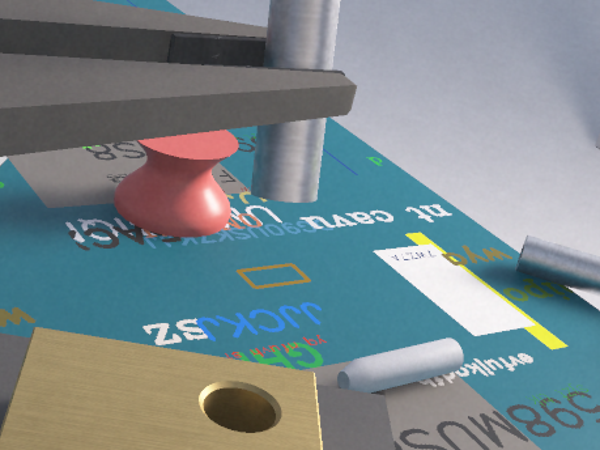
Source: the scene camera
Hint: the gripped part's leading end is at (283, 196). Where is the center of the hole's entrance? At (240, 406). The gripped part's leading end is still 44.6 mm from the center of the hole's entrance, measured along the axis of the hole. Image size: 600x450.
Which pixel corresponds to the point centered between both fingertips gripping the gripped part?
(321, 70)
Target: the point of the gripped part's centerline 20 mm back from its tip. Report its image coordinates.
(294, 97)
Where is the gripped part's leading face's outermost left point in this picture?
(250, 192)
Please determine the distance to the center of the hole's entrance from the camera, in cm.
22.8 cm
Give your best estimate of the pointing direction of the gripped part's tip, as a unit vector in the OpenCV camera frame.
[-0.09, 0.96, 0.27]
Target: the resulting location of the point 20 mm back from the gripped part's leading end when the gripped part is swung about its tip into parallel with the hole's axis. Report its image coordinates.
(304, 104)
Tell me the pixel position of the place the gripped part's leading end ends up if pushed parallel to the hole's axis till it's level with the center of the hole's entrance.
(242, 372)
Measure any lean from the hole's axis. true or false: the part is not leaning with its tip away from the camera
true
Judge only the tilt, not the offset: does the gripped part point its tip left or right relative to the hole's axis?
Right
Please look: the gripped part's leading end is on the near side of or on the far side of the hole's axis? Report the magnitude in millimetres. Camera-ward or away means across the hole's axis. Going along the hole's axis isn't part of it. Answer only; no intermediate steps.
12.9 mm to the far side
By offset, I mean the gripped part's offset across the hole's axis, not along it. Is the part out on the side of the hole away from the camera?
Yes
